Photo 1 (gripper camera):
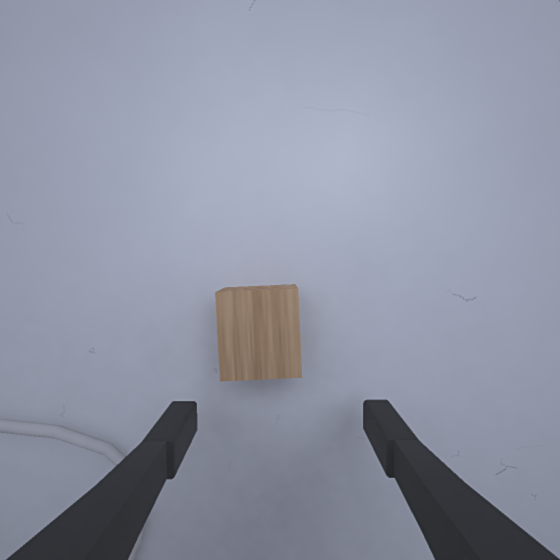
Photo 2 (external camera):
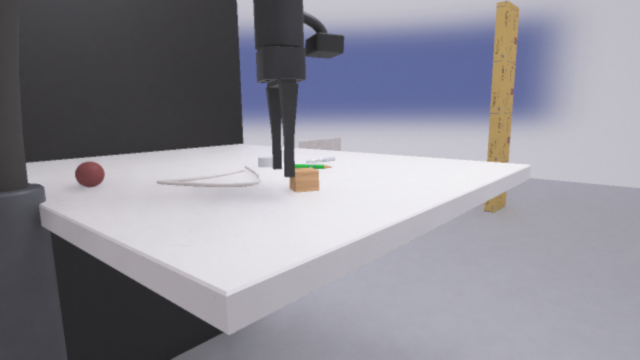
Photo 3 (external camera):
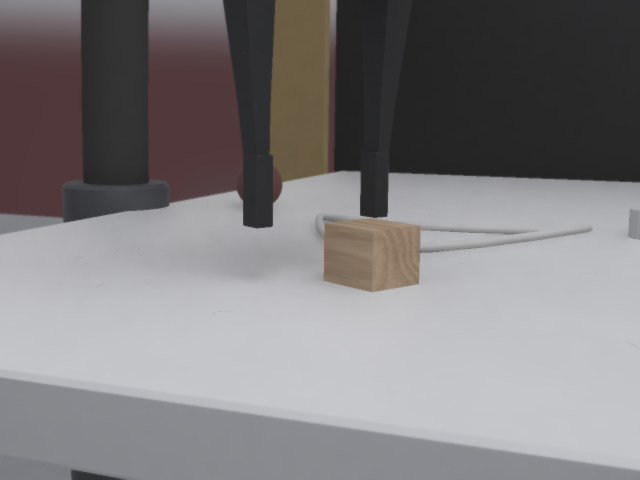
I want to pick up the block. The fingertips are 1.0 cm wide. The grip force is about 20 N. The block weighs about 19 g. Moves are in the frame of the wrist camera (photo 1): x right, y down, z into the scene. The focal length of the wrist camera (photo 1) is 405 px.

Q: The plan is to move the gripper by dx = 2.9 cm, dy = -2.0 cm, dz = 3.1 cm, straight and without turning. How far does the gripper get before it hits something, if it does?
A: About 2.1 cm

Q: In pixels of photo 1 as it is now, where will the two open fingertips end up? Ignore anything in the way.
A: (272, 352) and (410, 351)

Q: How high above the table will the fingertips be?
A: -0.4 cm

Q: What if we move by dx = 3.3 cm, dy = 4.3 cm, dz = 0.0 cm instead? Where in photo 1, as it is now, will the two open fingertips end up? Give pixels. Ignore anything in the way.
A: (280, 525) and (445, 524)

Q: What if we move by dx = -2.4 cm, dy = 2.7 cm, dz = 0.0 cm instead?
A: (137, 485) and (302, 484)

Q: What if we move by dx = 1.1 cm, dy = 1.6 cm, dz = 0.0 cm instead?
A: (225, 457) and (391, 456)
